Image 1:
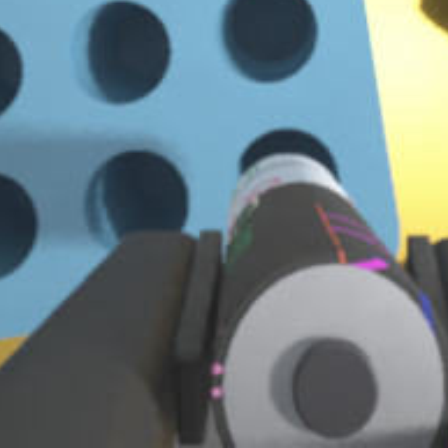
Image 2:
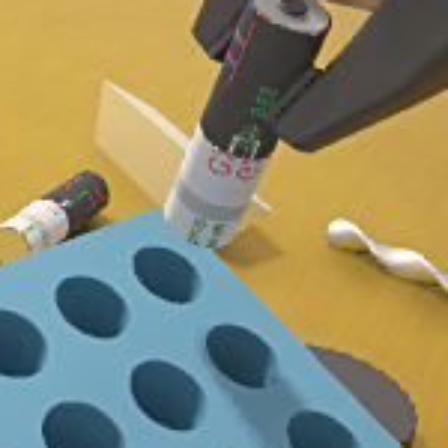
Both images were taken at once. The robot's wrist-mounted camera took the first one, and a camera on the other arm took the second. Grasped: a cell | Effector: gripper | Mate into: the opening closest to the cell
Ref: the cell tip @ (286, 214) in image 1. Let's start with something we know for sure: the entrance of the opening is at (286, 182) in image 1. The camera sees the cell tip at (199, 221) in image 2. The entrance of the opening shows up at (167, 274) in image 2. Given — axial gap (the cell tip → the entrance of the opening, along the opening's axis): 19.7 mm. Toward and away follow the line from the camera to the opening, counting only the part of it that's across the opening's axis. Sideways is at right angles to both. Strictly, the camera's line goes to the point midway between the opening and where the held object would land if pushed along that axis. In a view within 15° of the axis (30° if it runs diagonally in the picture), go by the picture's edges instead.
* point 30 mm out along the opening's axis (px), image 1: (286, 235)
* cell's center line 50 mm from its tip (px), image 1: (315, 317)
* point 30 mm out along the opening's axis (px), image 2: (216, 192)
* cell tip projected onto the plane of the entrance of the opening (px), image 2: (167, 274)
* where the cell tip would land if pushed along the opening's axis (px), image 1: (286, 182)

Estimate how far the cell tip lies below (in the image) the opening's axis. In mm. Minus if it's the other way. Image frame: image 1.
0.0

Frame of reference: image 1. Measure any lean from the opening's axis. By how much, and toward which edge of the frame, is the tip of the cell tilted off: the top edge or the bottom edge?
6° toward the bottom edge

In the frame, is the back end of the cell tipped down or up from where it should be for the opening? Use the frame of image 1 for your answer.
up
